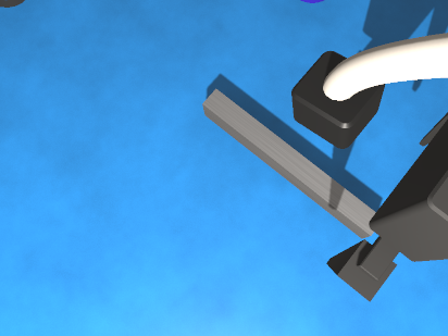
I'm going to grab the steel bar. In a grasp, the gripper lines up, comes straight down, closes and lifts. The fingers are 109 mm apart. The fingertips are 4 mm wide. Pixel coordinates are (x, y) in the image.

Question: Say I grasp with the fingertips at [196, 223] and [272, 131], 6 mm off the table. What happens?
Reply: It swings in the fingers, since they grip too far from its center of mass.
